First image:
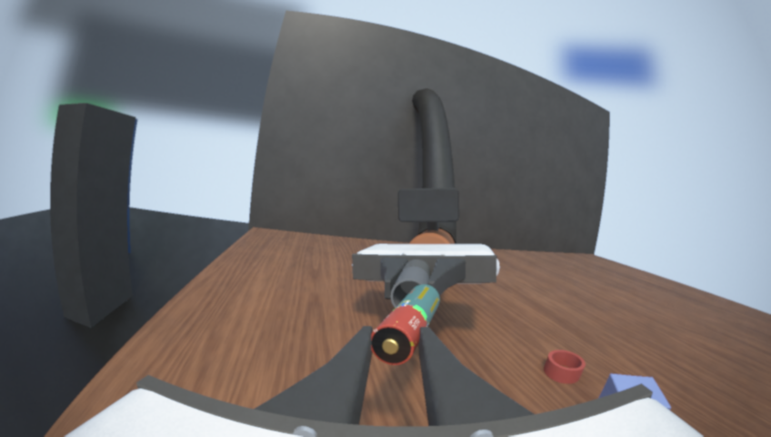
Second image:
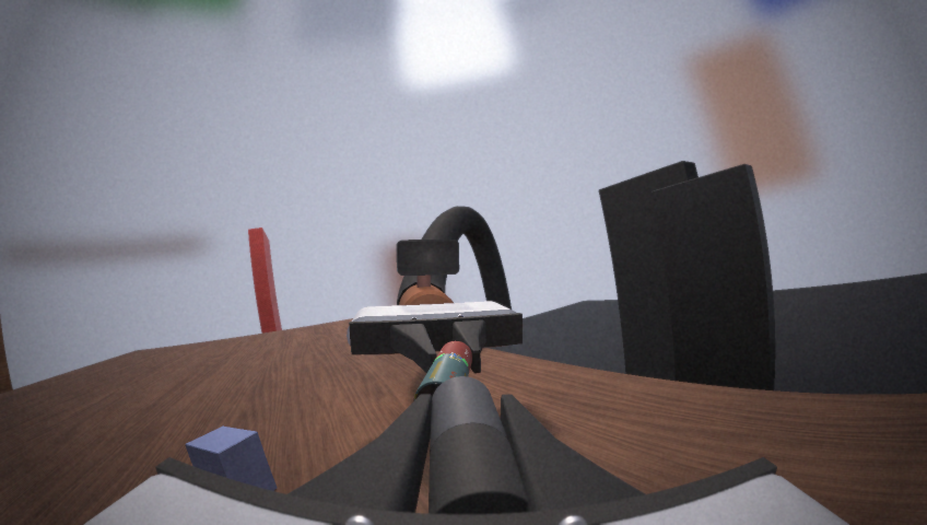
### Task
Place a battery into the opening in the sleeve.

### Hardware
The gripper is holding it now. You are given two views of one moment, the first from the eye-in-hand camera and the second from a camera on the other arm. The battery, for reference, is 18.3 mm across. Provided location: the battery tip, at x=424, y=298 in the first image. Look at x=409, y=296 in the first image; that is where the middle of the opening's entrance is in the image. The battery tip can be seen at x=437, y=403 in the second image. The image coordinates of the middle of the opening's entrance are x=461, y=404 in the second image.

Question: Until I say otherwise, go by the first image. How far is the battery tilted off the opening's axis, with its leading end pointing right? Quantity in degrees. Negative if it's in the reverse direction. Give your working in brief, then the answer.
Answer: Leading end at x=424, y=298
50 mm back along its center line: x=401, y=331
If it were straight, that would be at x=419, y=332
The difference has a component of 18.1 px left
At about 2.28 px/mm, that's 18.1 / 2.28 = 7.9 mm
Its tail end leans asin(7.9 / 50) = 9° that way, so its leading end points right
Final answer: 9

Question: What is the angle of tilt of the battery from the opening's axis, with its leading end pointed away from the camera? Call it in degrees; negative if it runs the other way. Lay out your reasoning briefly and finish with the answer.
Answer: If it were straight, the battery would be seen about 18° from end-on
It's seen about 21° from end-on
Its tail end leans 21 - 18 = 3° away from the camera, so its leading end points towards the camera
Final answer: -3
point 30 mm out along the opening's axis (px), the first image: x=404, y=313
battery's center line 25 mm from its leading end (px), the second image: x=446, y=381
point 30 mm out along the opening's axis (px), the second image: x=457, y=377
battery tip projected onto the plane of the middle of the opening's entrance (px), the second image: x=437, y=405
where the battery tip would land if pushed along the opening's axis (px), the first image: x=424, y=297

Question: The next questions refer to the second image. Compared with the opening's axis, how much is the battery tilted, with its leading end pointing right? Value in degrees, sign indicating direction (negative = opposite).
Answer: -9

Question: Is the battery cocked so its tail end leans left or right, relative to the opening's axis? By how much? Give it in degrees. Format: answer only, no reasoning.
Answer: 9 degrees right
